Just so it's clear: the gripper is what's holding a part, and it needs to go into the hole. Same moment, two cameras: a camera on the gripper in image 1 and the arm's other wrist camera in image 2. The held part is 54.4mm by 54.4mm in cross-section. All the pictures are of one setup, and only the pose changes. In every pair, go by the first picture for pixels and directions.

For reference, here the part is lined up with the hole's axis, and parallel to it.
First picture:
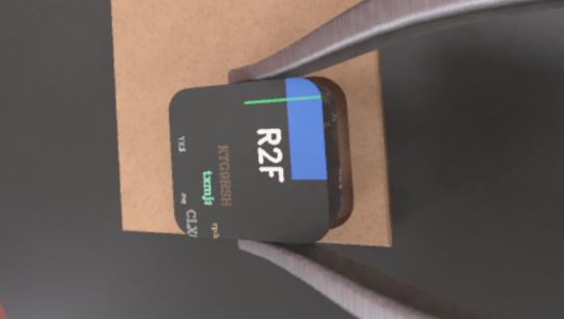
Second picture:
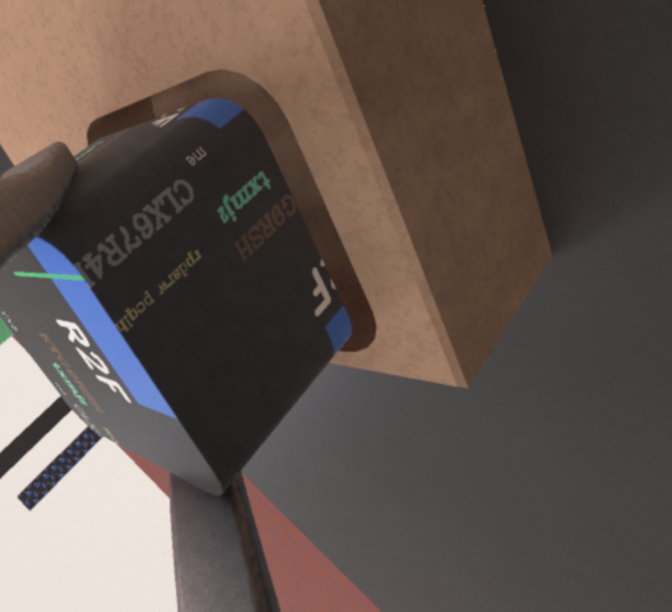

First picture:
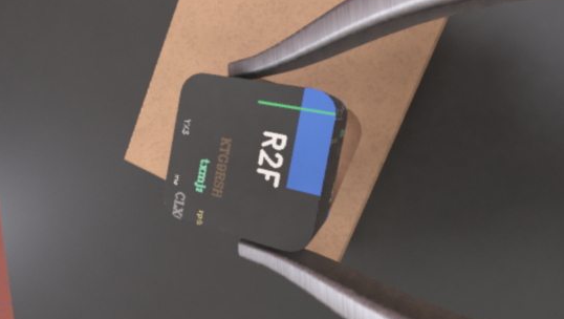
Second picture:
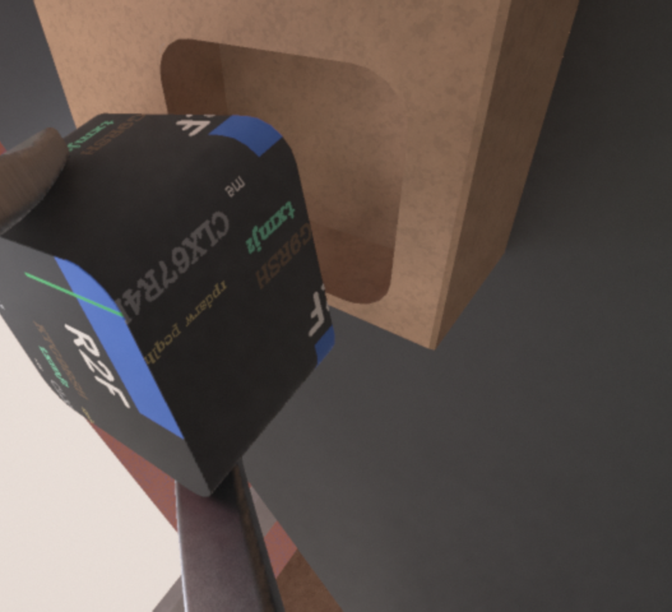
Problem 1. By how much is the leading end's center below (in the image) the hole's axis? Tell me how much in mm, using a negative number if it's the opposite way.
-2.3
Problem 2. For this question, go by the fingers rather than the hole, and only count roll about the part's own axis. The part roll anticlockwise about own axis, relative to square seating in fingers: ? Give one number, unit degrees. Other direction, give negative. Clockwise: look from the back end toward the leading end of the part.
-14
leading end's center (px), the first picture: [269, 152]
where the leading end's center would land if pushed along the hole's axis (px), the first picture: [282, 148]
